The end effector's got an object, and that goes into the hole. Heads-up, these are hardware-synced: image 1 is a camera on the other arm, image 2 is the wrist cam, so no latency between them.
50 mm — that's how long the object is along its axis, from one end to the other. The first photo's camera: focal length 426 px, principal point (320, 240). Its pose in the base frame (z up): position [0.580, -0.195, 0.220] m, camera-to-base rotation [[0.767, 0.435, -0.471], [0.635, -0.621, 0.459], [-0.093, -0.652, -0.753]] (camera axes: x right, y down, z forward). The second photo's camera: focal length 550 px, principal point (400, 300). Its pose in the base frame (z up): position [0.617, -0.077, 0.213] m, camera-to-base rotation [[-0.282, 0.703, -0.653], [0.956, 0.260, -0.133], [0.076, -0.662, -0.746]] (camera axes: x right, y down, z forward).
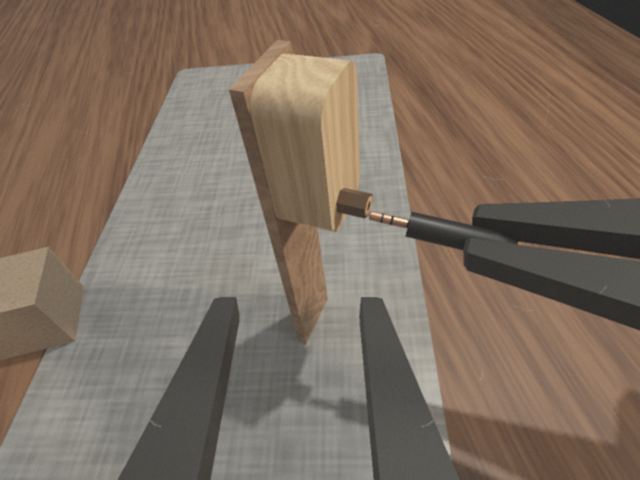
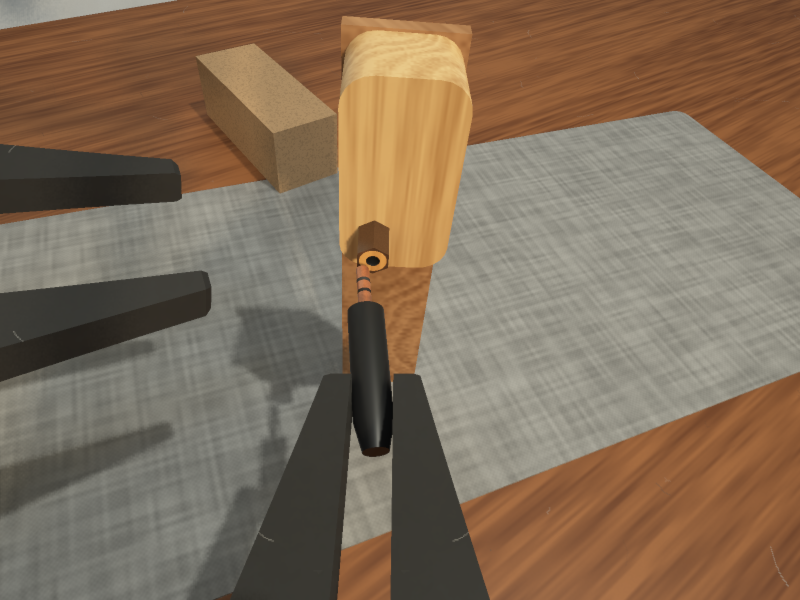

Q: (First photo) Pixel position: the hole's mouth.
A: (368, 206)
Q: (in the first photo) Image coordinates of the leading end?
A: (369, 215)
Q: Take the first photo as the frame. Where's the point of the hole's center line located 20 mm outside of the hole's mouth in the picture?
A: (424, 218)
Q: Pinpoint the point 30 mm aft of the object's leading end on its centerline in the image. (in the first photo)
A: (454, 234)
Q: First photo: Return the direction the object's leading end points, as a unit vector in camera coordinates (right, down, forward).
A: [-0.96, -0.24, 0.17]
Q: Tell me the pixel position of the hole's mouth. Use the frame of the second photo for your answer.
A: (372, 260)
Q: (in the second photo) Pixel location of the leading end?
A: (362, 268)
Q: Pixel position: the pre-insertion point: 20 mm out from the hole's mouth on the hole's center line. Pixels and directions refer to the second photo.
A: (370, 318)
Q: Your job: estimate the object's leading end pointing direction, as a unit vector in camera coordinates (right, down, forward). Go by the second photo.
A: [-0.10, -0.82, 0.57]
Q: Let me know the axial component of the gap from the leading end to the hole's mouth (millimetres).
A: 1.2 mm
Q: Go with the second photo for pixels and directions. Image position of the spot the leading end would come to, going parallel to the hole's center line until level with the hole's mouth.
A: (362, 264)
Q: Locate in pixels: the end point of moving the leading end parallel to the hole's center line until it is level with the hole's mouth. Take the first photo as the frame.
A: (366, 214)
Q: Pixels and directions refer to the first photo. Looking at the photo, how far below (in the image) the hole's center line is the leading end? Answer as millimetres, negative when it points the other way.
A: 3.1
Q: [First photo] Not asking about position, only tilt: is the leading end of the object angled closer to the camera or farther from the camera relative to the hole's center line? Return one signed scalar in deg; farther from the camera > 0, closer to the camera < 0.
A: -8
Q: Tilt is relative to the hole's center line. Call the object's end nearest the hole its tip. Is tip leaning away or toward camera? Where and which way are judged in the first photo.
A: toward
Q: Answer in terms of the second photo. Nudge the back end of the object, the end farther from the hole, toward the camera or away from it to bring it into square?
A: Toward the camera
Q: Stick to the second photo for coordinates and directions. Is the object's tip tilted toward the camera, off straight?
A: Yes.
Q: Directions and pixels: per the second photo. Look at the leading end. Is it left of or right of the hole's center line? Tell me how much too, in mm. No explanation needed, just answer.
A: left, 2.7 mm
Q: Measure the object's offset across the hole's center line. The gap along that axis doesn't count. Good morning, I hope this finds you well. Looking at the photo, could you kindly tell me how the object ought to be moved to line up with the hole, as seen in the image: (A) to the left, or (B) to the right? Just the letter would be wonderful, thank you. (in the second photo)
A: B
